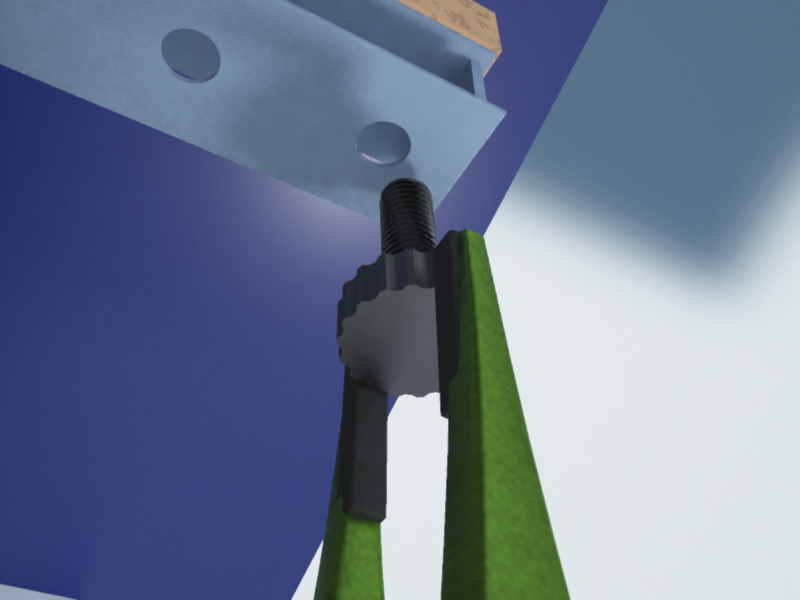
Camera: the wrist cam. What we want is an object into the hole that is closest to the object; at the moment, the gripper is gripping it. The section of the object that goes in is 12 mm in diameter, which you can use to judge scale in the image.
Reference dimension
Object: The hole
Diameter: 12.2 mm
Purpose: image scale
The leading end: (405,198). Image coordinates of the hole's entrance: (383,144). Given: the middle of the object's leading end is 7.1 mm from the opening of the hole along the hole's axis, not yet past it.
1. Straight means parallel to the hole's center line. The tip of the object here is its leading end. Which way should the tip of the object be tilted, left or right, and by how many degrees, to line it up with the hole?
Right, 2 degrees
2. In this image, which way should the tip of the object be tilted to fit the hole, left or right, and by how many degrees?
Right, 2 degrees
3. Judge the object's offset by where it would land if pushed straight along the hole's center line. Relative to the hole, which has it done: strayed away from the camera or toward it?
away
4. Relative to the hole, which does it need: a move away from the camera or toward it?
toward
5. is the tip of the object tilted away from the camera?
yes
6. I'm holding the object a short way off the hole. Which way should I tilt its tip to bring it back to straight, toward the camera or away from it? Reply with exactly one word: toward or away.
toward
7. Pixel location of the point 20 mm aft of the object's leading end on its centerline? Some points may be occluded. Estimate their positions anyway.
(409,254)
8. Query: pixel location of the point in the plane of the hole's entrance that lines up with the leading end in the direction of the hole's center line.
(405,179)
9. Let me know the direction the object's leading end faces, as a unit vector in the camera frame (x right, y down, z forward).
[-0.03, -0.67, 0.75]
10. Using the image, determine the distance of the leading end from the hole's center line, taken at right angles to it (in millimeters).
10.7
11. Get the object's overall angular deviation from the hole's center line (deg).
4
